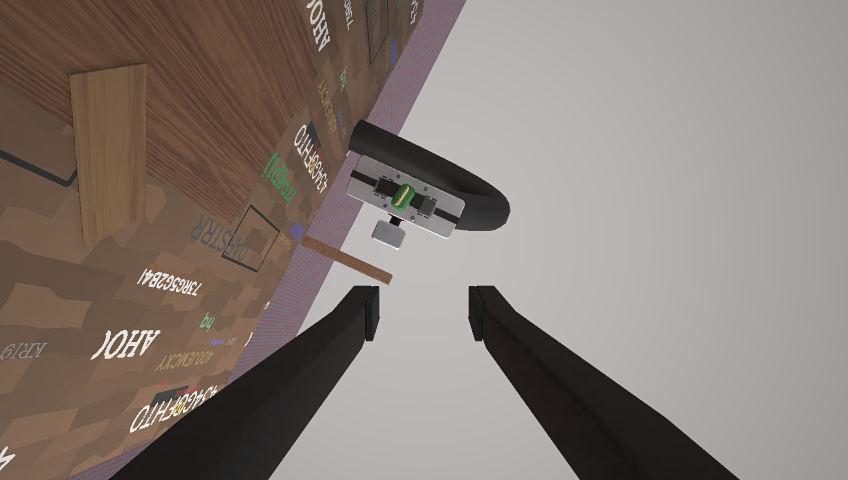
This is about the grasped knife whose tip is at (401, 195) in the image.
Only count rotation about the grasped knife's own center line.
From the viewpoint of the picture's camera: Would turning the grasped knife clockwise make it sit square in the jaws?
no
